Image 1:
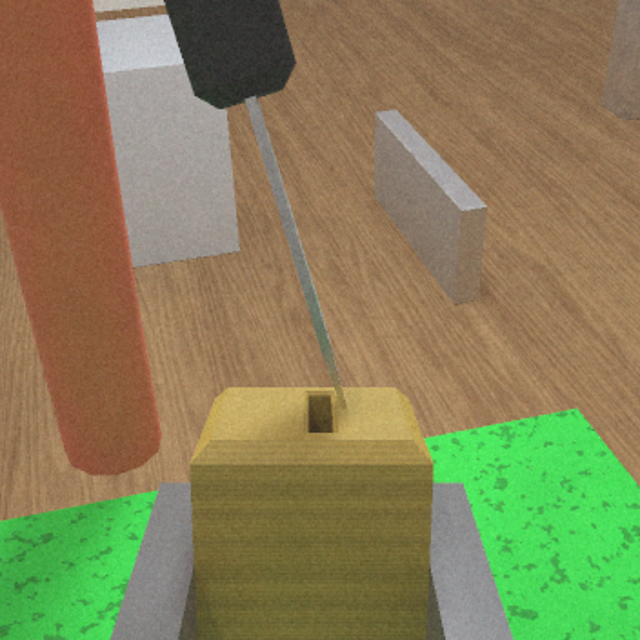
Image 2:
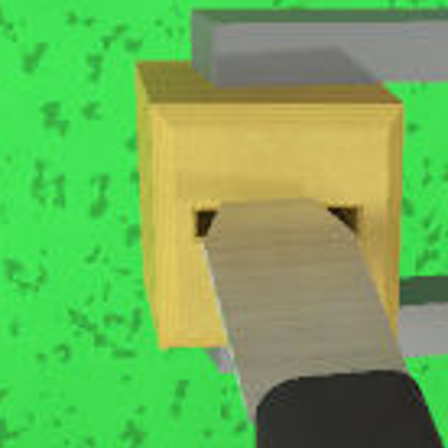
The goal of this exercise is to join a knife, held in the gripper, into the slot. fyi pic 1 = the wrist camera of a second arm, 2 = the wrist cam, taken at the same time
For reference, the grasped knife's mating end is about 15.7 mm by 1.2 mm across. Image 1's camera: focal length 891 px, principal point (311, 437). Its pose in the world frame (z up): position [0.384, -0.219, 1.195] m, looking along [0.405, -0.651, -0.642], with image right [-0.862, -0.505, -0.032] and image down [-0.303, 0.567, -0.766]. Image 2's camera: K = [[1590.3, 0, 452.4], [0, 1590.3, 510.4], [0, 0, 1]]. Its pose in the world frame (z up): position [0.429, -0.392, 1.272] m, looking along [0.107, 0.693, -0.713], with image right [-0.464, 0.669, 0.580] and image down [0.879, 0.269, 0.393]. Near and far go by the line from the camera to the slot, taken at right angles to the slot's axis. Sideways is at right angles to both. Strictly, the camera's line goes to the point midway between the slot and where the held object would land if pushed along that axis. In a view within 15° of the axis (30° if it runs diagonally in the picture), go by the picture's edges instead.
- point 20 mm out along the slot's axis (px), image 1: (320, 246)
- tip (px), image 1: (341, 397)
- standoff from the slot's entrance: 1.2 mm
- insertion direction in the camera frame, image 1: [0.00, 0.95, 0.31]
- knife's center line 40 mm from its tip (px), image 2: (342, 434)
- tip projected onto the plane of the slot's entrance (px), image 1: (341, 406)
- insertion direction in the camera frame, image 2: [-0.24, -0.42, 0.88]

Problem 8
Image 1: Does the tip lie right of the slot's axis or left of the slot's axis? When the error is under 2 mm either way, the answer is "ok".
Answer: right
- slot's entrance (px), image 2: (278, 223)
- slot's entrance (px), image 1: (320, 410)
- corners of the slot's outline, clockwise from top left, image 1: (308, 391), (330, 391), (333, 431), (307, 431)

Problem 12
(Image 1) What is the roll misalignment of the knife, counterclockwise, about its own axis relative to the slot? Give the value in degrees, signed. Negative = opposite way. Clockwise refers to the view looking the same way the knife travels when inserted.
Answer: 1.9

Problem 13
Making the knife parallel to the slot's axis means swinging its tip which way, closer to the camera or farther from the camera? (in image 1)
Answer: closer

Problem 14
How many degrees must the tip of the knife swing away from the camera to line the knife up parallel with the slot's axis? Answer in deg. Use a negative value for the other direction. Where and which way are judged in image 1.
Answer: -2.8

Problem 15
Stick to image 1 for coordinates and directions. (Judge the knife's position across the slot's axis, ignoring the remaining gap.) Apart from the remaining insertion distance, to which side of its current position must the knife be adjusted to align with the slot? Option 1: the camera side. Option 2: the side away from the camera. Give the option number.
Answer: 1

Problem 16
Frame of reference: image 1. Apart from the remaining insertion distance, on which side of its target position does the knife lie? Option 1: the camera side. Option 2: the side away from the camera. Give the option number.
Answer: 2
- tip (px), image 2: (266, 201)
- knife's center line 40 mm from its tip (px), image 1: (242, 67)
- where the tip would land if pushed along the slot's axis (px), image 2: (264, 198)
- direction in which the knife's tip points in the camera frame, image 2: [-0.25, -0.66, 0.71]
